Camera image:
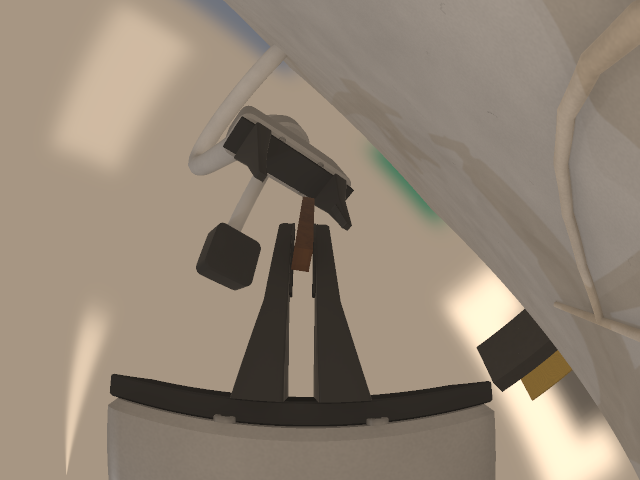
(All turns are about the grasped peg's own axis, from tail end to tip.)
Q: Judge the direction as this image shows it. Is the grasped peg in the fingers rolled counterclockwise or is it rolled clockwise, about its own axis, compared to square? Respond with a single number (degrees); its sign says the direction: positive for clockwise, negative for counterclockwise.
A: 7
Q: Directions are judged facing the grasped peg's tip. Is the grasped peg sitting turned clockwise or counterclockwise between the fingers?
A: Counterclockwise
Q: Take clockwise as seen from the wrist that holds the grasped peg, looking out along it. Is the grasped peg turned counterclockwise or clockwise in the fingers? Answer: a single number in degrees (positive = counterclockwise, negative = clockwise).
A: -7
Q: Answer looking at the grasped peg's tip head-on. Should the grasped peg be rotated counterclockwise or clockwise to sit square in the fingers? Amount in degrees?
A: 7 degrees clockwise
